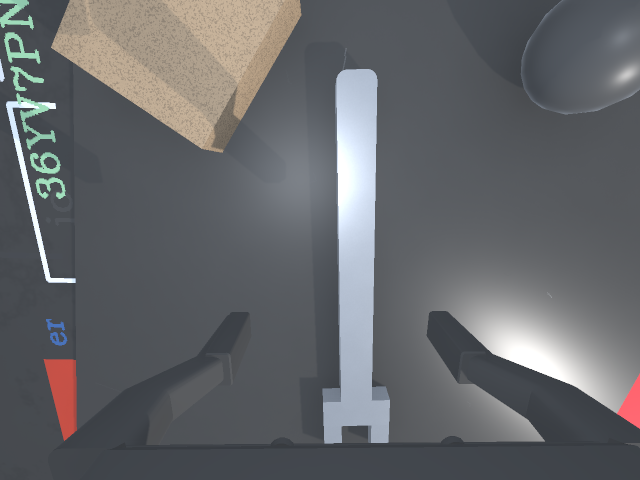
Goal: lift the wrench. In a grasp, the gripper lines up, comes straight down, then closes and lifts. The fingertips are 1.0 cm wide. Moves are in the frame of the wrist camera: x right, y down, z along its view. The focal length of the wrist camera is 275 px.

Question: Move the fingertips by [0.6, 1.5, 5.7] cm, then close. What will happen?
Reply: It's held firmly, and lifts cleanly.

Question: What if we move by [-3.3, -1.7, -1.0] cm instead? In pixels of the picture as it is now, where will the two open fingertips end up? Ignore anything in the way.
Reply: [164, 291] and [357, 291]
